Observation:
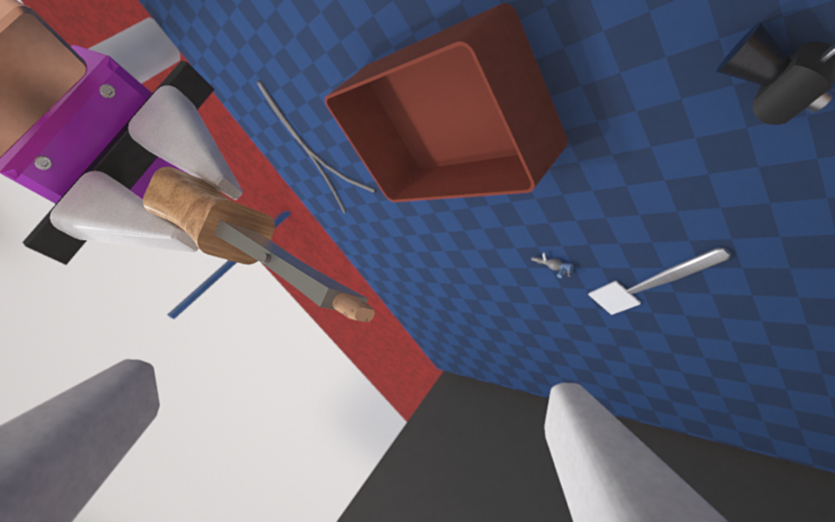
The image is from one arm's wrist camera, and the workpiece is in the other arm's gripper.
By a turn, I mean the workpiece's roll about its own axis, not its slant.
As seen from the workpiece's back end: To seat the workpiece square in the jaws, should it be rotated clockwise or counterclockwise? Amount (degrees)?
counterclockwise, 15°
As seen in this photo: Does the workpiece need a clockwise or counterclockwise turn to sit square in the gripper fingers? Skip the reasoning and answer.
clockwise
